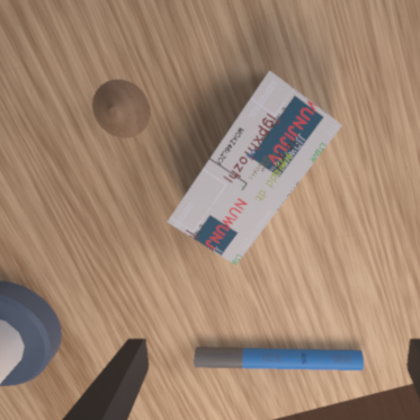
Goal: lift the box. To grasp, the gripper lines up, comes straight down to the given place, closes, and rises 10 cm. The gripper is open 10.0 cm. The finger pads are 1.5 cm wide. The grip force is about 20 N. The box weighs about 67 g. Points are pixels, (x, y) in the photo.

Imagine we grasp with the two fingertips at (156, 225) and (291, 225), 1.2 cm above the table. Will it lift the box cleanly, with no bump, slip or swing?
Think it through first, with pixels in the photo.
Way in: clear.
The fingers overlap it by 3.1 cm from their tips.
They meet a corner or a slope.
That's too steep for friction to hold.
Answer: No
